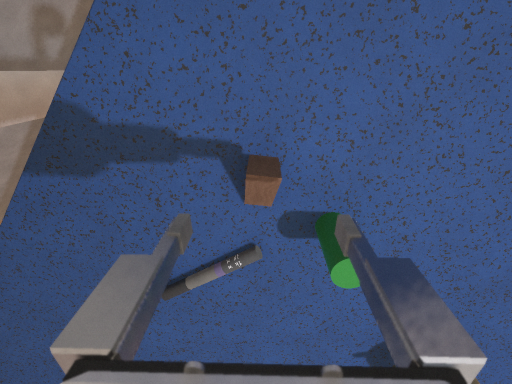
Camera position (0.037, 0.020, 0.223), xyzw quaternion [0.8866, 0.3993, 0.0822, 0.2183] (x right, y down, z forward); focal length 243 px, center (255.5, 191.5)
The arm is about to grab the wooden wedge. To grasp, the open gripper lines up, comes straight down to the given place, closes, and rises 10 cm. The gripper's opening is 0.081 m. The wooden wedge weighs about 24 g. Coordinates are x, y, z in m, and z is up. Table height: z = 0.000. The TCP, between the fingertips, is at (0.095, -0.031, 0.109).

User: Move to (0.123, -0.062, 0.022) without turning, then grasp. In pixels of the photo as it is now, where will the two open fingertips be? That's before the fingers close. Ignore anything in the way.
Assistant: (216, 206) and (300, 207)

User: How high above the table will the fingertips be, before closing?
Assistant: 0.022 m

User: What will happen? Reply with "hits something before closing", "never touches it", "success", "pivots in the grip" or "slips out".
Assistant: never touches it

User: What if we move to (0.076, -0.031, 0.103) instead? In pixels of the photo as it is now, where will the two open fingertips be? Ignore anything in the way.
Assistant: (170, 195) and (314, 195)

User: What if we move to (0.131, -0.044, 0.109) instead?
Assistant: (220, 269) and (350, 271)
